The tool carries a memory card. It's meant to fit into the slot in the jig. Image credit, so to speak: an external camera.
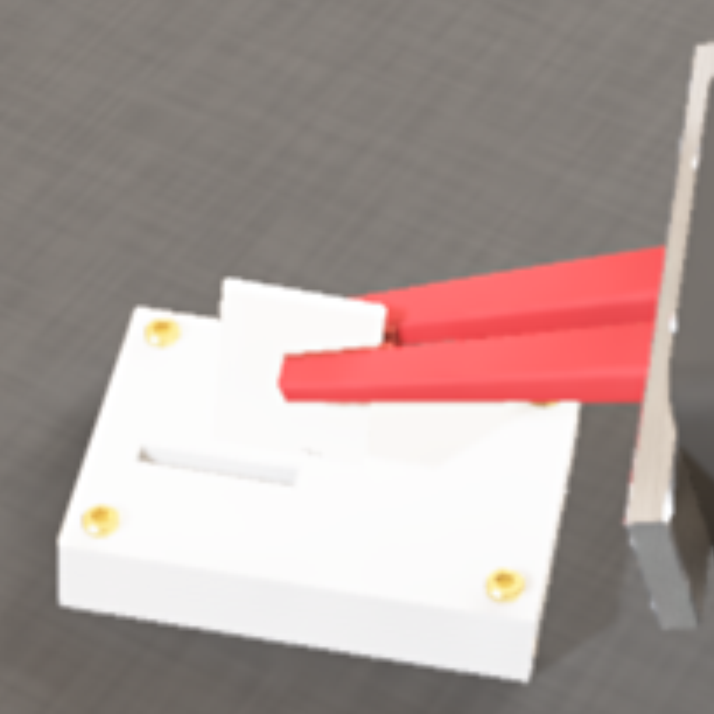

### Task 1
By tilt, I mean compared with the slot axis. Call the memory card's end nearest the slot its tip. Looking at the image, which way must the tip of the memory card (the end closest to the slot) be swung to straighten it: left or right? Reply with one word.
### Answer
right
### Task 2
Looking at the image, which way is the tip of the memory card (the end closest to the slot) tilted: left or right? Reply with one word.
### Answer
left
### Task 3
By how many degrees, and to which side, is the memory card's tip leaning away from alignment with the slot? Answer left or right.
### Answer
3 degrees, left
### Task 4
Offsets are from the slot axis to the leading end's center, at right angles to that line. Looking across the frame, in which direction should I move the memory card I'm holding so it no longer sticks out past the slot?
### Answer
To the left.
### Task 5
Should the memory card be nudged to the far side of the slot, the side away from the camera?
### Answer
Yes
